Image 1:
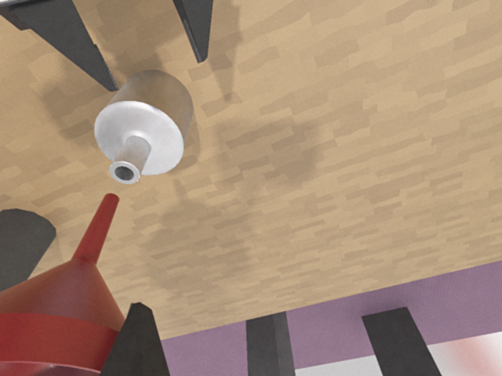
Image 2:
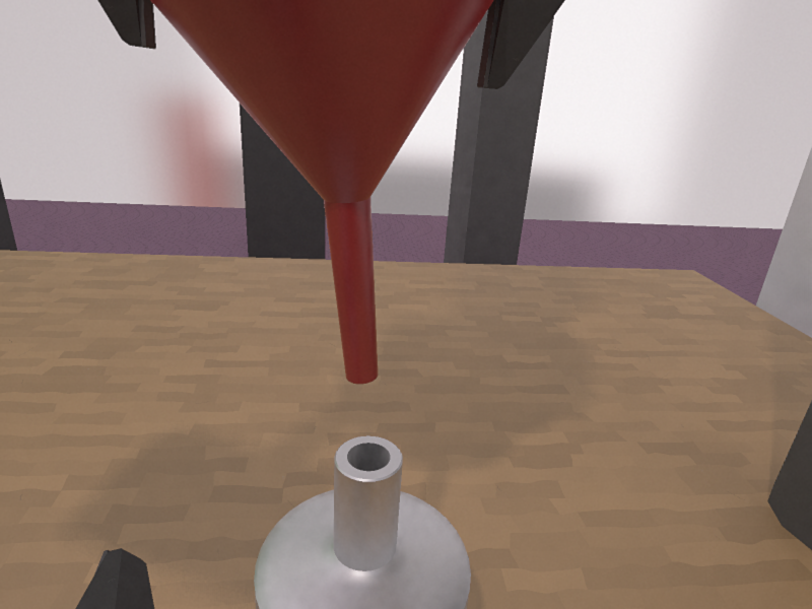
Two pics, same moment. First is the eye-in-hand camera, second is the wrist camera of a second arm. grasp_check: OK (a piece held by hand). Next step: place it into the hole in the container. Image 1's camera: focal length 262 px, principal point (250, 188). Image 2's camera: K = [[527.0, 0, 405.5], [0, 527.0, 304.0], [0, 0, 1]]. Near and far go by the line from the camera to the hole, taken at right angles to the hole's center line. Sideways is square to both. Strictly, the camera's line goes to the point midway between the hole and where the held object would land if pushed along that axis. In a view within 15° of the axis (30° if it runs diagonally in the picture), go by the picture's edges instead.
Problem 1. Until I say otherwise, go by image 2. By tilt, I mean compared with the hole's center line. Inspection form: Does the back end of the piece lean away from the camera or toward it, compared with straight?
The back end leans 2° toward the camera.
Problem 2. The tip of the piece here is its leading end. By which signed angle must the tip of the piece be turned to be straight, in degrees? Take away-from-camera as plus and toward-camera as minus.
-2°
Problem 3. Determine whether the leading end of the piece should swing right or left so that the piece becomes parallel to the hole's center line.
left
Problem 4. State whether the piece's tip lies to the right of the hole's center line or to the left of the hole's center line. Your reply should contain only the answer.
left
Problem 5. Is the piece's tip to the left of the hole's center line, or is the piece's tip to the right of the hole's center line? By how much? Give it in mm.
2.4 mm left
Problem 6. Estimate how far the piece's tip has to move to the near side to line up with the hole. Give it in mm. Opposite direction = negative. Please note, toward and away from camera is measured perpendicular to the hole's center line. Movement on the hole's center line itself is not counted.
-1.6
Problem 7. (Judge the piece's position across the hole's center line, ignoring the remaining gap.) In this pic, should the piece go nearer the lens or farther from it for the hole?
Farther
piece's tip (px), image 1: (111, 198)
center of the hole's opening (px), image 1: (124, 173)
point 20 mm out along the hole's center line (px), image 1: (113, 196)
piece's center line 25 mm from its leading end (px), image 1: (96, 234)
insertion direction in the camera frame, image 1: [-0.06, -0.65, 0.76]
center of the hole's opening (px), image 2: (368, 456)
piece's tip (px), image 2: (361, 375)
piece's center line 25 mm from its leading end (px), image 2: (353, 275)
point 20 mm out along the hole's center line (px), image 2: (371, 389)
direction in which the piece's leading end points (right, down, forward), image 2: [0.04, 0.91, 0.42]
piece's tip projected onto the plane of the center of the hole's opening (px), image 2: (359, 460)
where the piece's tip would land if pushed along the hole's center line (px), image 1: (126, 170)
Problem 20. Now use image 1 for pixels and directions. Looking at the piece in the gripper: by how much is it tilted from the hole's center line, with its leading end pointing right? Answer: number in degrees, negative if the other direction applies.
-2
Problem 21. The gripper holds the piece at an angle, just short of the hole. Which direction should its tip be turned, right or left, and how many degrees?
Right, 2 degrees
